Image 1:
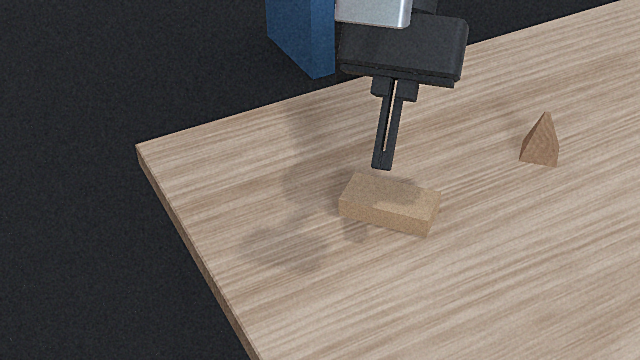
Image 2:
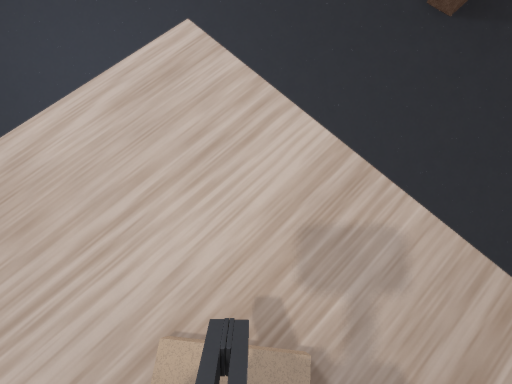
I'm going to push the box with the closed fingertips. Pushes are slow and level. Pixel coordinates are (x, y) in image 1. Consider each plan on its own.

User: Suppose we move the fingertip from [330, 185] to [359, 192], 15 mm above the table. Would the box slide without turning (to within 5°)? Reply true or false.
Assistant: true

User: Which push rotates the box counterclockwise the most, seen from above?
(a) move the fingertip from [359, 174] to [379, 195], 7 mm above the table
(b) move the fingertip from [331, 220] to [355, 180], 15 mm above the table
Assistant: (a)
